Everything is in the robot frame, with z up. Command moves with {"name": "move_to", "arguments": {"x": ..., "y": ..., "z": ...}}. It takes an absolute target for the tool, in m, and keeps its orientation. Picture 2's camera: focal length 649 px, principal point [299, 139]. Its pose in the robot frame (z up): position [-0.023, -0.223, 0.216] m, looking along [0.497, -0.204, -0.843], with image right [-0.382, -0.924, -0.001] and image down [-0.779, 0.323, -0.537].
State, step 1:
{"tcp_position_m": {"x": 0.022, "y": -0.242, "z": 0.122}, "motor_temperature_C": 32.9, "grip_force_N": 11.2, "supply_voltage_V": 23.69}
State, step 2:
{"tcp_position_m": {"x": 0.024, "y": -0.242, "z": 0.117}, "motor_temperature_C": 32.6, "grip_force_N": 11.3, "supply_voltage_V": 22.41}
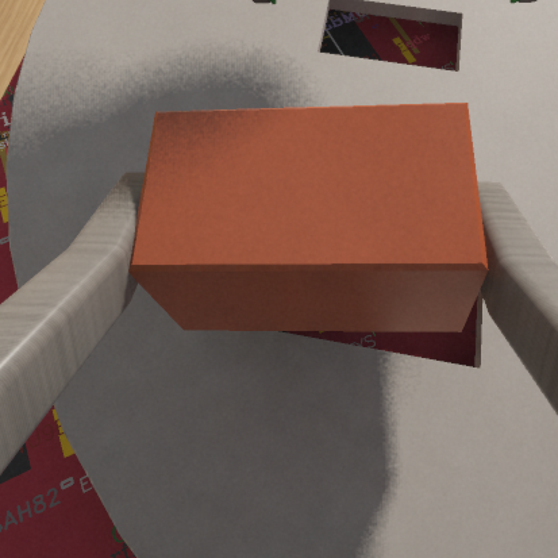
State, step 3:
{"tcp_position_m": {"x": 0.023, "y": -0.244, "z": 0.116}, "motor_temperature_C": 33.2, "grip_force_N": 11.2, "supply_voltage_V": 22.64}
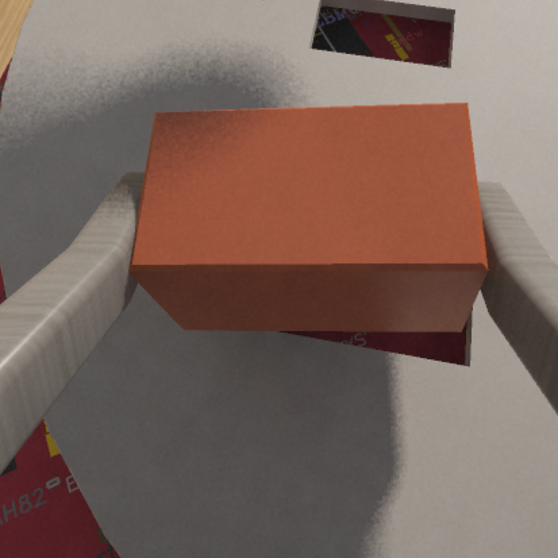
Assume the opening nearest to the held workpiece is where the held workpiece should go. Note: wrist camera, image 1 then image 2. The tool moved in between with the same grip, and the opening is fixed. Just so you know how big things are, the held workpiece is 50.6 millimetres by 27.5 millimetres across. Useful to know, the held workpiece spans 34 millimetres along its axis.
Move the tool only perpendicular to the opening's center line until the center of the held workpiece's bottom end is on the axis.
{"name": "move_to", "arguments": {"x": 0.022, "y": -0.250, "z": 0.116}}
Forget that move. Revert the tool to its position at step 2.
{"name": "move_to", "arguments": {"x": 0.024, "y": -0.242, "z": 0.117}}
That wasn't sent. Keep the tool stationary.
{"name": "move_to", "arguments": {"x": 0.023, "y": -0.244, "z": 0.116}}
